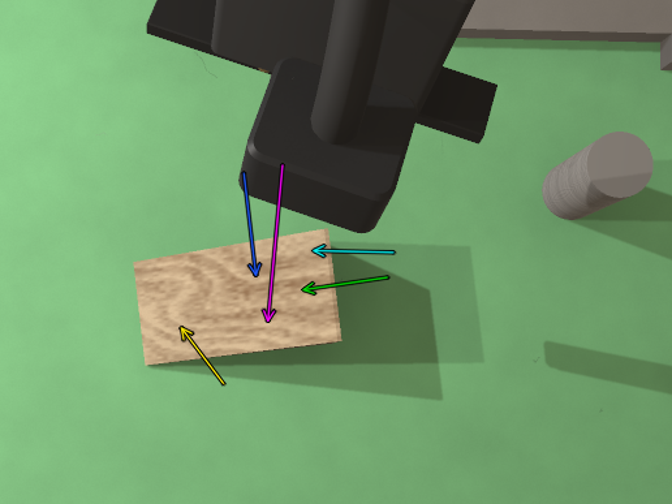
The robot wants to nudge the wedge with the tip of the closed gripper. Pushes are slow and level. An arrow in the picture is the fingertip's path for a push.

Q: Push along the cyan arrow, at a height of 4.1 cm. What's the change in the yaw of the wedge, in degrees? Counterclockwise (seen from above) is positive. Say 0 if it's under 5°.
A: 8
